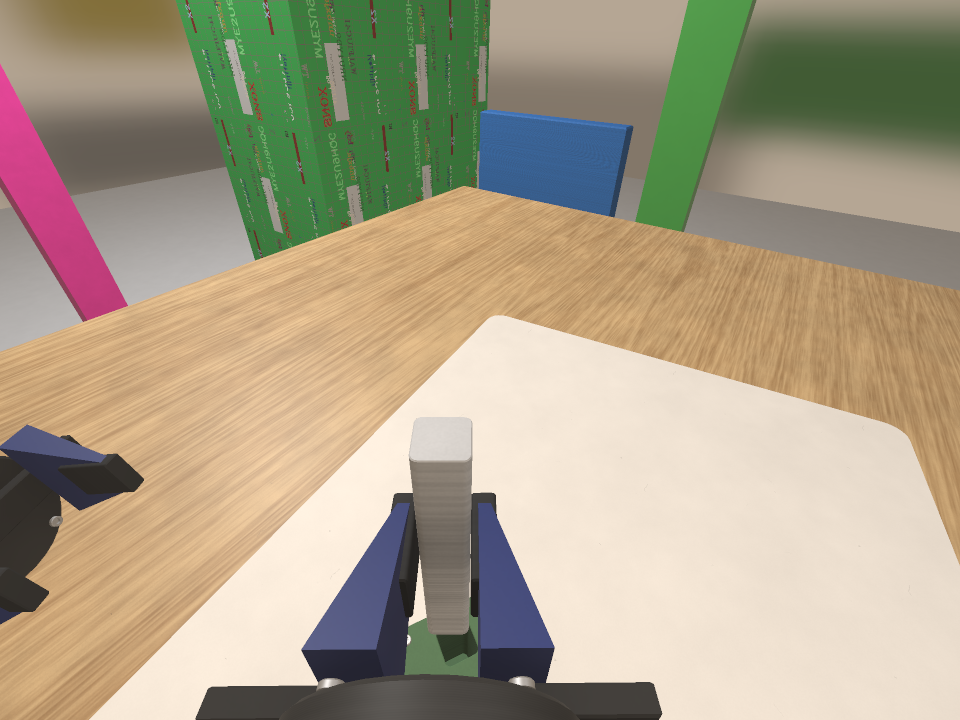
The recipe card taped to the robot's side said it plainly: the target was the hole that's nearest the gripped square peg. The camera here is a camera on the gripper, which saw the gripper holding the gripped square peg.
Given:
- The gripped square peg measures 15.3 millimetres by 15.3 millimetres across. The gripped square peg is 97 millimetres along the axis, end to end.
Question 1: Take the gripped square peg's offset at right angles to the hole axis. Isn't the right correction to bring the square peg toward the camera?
No

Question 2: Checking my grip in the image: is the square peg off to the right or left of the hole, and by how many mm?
Left, 3.0 mm

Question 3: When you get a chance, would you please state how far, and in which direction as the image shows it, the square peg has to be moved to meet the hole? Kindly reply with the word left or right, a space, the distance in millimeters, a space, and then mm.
right 3.0 mm

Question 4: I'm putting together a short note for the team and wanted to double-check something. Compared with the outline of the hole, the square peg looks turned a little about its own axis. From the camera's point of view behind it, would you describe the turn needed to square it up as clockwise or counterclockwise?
Counterclockwise
